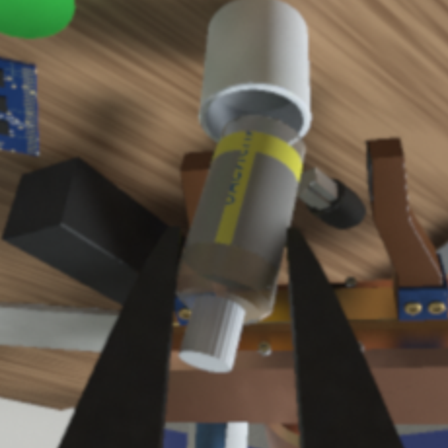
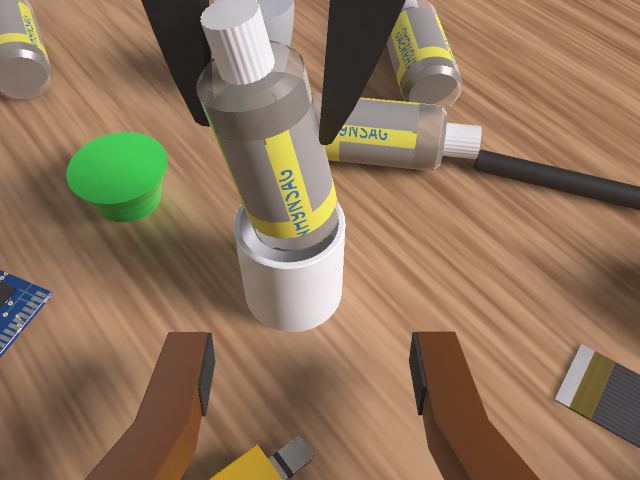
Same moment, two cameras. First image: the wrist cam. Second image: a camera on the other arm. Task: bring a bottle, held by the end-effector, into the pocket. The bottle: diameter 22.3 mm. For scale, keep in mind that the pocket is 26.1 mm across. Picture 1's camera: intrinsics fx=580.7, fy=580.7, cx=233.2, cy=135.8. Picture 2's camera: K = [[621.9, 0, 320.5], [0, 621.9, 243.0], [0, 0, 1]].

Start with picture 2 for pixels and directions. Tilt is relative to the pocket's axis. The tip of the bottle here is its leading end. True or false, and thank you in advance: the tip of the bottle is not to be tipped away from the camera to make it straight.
False
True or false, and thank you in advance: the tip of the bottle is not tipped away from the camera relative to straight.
True
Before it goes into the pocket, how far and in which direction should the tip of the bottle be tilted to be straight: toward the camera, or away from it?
2.9° away from the camera
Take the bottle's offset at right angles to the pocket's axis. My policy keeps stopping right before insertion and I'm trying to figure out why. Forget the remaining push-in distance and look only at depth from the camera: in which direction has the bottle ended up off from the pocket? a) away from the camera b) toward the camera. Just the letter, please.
b
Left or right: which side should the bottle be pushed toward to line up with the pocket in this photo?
left
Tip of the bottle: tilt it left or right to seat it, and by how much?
Left by 10.4°
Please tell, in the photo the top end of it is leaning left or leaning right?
left
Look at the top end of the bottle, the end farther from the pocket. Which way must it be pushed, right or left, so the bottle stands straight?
Right
